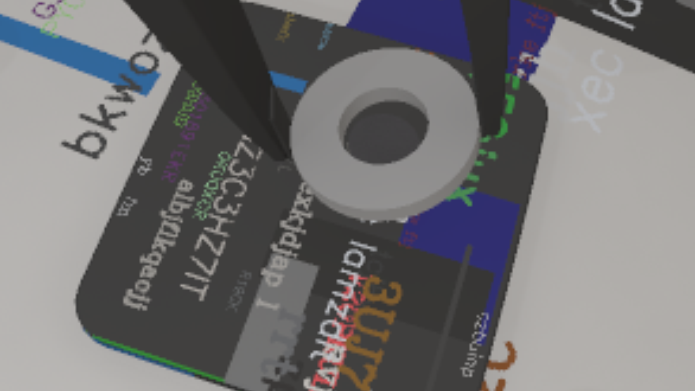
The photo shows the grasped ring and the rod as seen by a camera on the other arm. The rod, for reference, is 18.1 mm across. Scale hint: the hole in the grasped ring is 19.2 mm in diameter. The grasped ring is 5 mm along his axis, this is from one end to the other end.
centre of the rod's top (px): [384, 143]
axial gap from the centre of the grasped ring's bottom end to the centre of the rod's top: 31.4 mm
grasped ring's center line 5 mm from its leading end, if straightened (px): [389, 125]
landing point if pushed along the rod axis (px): [373, 207]
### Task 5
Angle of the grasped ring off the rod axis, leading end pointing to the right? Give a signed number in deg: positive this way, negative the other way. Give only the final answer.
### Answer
16
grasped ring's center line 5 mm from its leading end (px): [383, 125]
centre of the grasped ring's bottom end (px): [387, 137]
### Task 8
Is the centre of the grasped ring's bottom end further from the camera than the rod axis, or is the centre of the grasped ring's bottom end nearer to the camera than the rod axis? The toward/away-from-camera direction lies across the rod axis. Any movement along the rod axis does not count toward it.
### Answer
nearer
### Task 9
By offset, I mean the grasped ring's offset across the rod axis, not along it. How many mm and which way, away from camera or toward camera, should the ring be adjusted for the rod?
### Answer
18.3 mm away from the camera.
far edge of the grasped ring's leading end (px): [400, 62]
